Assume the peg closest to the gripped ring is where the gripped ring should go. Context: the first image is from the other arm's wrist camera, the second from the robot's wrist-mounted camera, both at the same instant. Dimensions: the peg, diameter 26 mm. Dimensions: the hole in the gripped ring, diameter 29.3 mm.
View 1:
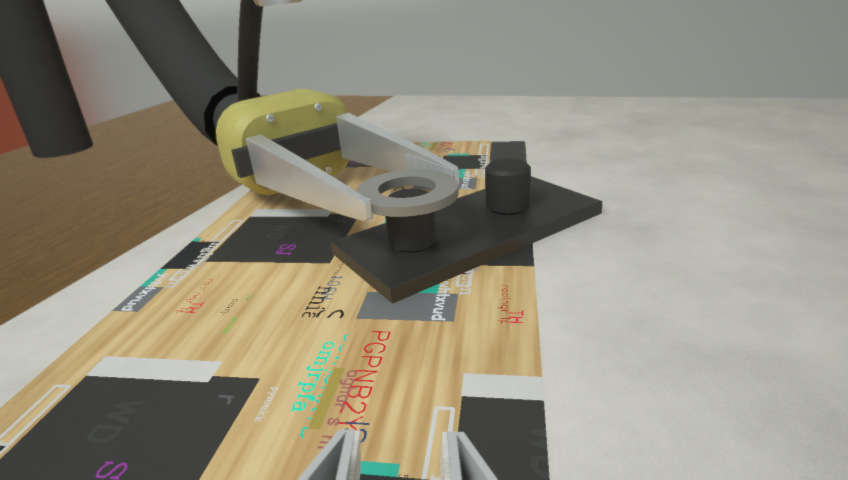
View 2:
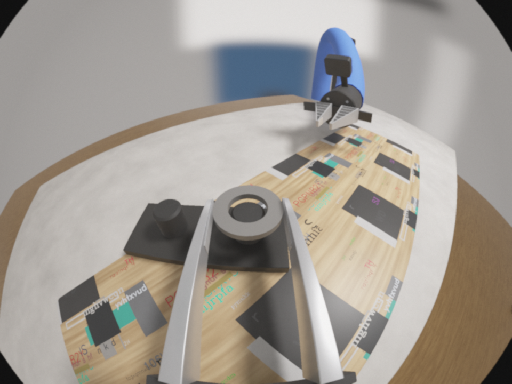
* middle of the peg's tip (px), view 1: [408, 196]
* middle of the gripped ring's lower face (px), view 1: [407, 196]
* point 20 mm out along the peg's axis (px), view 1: [405, 159]
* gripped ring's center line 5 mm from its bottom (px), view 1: [406, 186]
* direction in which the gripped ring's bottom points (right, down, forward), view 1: [0.07, 0.89, 0.45]
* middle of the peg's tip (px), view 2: [247, 211]
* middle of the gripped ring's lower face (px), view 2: [247, 212]
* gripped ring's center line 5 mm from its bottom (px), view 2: [247, 207]
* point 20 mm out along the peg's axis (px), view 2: [247, 191]
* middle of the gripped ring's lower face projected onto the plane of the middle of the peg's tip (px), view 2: [247, 212]
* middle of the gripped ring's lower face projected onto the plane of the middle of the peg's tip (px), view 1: [407, 196]
